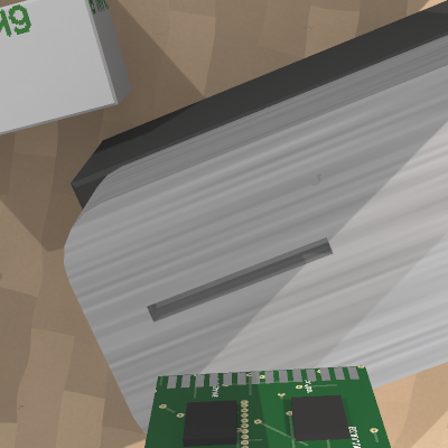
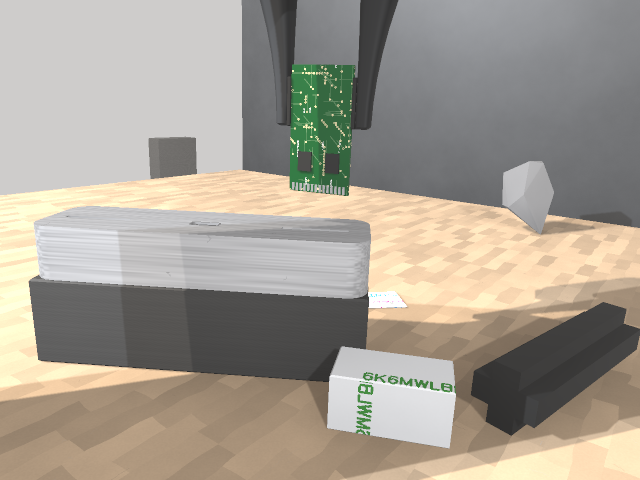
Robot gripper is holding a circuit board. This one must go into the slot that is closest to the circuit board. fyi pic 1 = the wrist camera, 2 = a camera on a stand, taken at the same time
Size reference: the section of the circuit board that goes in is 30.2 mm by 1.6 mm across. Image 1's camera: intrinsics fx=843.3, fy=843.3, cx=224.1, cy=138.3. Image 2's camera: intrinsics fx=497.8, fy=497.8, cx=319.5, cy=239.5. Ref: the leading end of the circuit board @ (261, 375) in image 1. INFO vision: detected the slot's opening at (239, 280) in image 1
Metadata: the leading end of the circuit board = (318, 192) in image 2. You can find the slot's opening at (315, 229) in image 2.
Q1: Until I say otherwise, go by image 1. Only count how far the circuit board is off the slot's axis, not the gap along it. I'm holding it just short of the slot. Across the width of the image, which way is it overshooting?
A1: To the right.

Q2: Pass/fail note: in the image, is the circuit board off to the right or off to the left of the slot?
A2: Off to the right

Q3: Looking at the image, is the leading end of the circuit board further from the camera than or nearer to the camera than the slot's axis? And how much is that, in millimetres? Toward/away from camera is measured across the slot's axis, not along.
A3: 8.6 mm further

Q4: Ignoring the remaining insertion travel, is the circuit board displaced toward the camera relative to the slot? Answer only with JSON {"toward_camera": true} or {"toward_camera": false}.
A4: {"toward_camera": false}

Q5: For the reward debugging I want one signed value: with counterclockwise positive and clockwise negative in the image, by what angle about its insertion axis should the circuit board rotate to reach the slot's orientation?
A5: 18.8°

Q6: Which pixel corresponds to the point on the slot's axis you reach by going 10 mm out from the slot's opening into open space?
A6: (239, 304)

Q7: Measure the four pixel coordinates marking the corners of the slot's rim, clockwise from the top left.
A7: (146, 306), (326, 237), (333, 253), (153, 322)

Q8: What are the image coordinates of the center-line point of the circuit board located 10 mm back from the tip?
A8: (263, 410)

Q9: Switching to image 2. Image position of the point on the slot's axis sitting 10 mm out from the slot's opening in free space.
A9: (315, 208)

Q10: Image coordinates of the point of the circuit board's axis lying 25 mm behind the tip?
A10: (320, 139)

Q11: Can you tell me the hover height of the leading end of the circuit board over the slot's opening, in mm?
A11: 16.0

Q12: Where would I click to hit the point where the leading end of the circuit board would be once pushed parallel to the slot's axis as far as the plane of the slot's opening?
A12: (317, 225)

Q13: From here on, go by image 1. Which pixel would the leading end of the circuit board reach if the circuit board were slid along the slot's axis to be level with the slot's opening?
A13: (258, 328)

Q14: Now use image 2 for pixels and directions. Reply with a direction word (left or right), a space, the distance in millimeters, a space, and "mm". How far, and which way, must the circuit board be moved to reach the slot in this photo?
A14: left 0.9 mm

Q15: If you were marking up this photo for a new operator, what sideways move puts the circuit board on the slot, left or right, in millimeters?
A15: Left, 0.9 mm
